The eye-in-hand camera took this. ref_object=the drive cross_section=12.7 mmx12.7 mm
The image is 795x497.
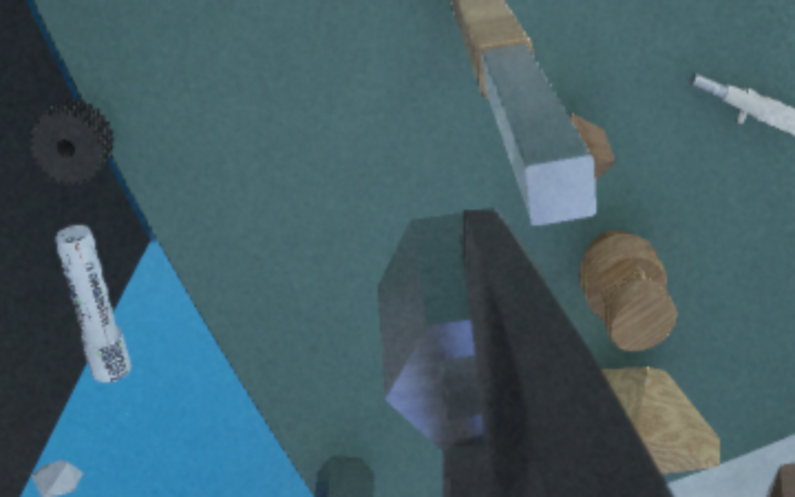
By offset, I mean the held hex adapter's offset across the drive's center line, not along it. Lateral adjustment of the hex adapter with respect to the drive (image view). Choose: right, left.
Right

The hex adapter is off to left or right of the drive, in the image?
Left

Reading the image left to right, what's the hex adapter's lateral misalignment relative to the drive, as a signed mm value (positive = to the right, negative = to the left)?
-22.7 mm

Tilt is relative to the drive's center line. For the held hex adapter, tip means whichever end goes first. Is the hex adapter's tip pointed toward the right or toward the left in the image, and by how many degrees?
Toward the left, 3°

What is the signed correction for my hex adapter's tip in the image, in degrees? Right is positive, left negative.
3°

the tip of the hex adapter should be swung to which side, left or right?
right

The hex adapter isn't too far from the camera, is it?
Yes, it is.

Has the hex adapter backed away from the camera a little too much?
Yes

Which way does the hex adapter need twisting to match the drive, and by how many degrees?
Counterclockwise, 2°

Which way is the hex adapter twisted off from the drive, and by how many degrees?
Clockwise, 2°
